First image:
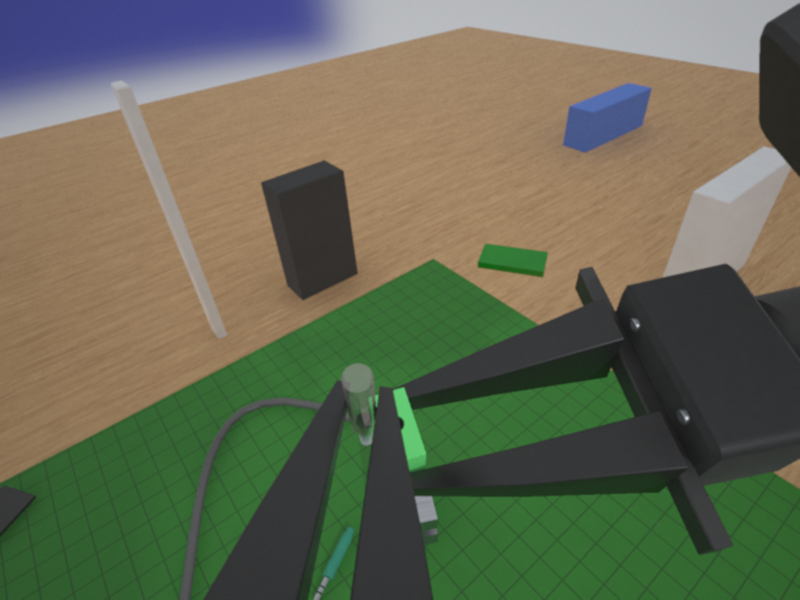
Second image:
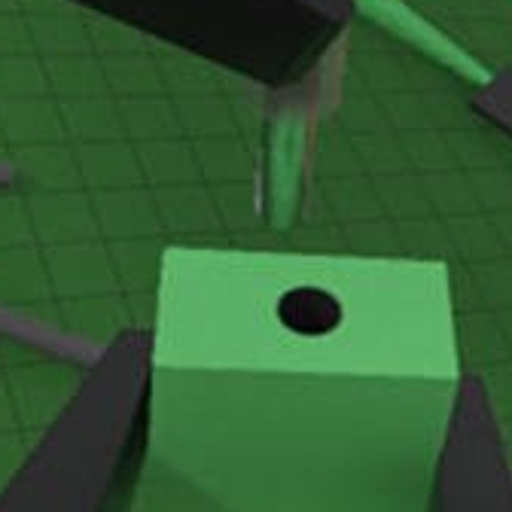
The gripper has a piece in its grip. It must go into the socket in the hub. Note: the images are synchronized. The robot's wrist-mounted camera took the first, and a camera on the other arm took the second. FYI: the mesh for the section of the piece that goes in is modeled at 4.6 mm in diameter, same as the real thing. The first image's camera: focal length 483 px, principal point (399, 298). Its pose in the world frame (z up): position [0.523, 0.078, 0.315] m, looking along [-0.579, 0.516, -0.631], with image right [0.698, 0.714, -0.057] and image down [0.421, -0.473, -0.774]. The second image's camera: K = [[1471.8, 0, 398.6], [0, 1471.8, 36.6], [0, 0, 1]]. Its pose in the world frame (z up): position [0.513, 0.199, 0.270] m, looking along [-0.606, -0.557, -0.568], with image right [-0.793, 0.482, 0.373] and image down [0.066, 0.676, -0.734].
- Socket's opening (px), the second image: (309, 310)
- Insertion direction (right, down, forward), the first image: [0.01, 0.60, 0.80]
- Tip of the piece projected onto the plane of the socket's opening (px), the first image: (367, 440)
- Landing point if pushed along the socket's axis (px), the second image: (280, 219)
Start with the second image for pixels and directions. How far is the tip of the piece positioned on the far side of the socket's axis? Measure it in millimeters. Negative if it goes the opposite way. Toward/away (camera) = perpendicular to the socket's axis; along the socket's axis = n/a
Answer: 10
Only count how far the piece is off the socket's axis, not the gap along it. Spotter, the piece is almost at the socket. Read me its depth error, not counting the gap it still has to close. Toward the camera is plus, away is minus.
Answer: -10 mm
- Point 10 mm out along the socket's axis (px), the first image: (395, 411)
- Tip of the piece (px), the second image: (280, 216)
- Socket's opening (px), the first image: (396, 423)
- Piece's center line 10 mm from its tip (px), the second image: (287, 133)
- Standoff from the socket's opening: 0 mm
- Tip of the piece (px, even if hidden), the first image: (367, 439)
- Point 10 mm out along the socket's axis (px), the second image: (321, 226)
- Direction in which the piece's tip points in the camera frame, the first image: [0.00, 0.58, 0.81]
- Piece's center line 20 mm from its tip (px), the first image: (363, 416)
